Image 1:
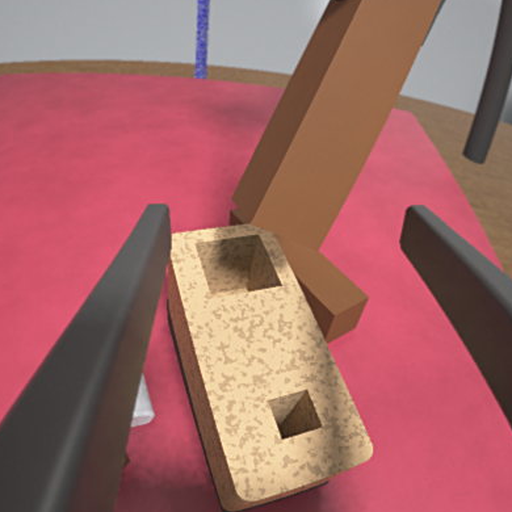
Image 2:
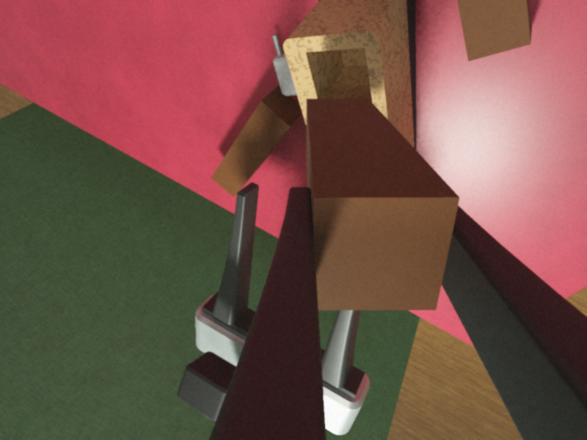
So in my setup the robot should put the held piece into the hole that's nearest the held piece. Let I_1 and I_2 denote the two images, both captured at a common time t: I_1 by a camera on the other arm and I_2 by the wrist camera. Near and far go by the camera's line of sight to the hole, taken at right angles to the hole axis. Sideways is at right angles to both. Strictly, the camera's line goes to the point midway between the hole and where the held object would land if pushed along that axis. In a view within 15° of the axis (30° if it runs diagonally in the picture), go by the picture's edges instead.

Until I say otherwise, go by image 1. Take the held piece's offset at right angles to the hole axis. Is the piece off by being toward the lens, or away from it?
Toward the lens, 4 mm.
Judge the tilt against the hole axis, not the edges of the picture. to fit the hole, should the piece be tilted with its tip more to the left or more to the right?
right
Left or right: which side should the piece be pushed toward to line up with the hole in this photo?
left
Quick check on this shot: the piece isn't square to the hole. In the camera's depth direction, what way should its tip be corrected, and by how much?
Away from the camera, 31.3°
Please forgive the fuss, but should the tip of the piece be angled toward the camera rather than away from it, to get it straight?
No
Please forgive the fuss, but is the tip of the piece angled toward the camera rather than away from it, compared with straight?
Yes
